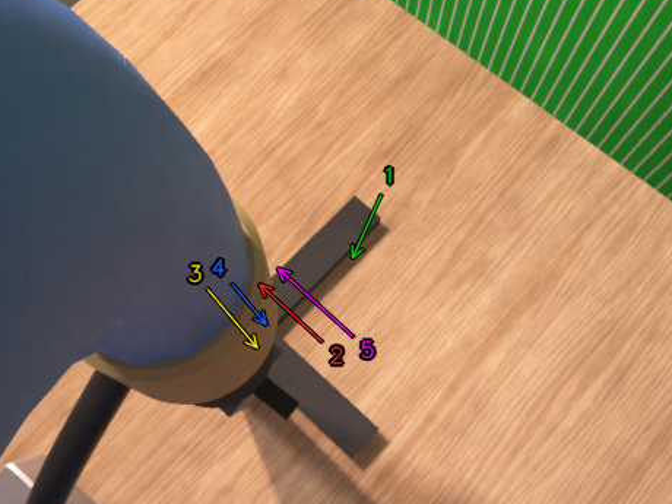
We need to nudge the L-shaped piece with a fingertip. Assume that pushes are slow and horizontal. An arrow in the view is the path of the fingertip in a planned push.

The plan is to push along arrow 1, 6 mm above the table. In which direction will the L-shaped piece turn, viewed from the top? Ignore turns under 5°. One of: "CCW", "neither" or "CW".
neither
